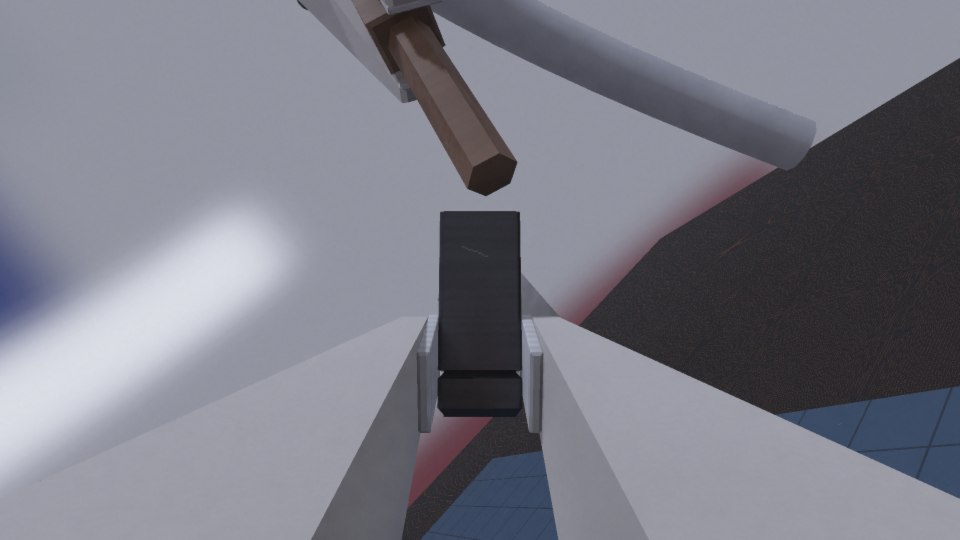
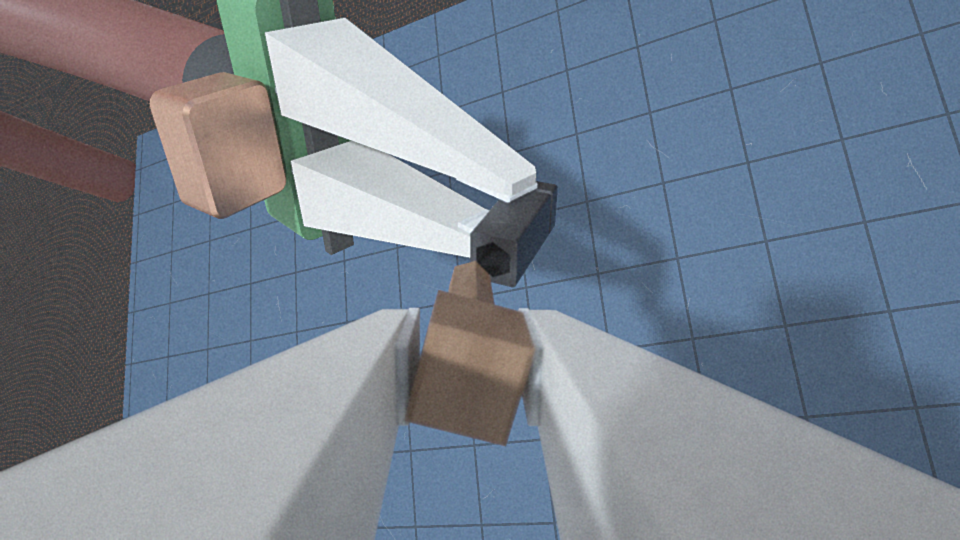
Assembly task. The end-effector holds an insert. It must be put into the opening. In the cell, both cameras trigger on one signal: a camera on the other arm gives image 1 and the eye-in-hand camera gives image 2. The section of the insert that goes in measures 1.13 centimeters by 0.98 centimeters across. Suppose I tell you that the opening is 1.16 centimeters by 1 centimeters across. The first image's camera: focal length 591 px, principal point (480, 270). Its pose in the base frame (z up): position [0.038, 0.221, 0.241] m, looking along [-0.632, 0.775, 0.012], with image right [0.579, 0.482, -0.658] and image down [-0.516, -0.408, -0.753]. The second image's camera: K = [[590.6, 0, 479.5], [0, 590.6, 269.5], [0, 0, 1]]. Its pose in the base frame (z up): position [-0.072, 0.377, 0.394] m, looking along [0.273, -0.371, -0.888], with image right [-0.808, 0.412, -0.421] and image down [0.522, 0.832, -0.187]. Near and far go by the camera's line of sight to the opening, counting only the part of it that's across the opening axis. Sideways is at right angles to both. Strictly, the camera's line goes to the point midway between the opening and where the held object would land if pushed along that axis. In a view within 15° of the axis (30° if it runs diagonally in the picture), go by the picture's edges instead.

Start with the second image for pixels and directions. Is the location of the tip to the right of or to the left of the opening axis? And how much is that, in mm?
2 mm left

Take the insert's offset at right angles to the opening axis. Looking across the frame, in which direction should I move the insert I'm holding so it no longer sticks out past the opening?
To the right.

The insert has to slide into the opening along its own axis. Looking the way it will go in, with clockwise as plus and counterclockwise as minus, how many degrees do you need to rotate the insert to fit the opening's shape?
-11°

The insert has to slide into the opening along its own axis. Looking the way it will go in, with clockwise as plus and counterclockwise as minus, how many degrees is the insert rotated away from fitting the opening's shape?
+11°

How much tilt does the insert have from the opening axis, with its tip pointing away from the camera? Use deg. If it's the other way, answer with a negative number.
32

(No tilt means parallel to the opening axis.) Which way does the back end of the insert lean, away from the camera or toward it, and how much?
Toward the camera, 32 degrees.

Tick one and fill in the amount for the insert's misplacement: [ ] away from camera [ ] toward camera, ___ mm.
Away from camera, 4 mm

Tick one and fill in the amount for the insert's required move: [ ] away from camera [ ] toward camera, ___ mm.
Toward camera, 4 mm

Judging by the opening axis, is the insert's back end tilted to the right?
Yes

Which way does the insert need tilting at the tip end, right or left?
Right

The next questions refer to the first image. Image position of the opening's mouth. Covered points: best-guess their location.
(479, 221)

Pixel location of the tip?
(492, 175)

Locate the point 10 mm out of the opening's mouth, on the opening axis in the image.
(479, 173)

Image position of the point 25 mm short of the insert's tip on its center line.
(446, 100)

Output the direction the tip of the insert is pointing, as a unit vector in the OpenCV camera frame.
[0.39, 0.75, -0.54]

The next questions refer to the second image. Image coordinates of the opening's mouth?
(493, 260)

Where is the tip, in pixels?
(469, 281)

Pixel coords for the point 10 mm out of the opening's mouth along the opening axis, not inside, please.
(478, 279)

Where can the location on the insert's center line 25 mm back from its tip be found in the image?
(469, 304)

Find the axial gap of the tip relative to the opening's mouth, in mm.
8

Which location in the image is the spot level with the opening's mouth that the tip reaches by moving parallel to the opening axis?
(481, 265)

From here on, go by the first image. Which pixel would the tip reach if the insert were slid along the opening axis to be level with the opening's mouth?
(492, 216)
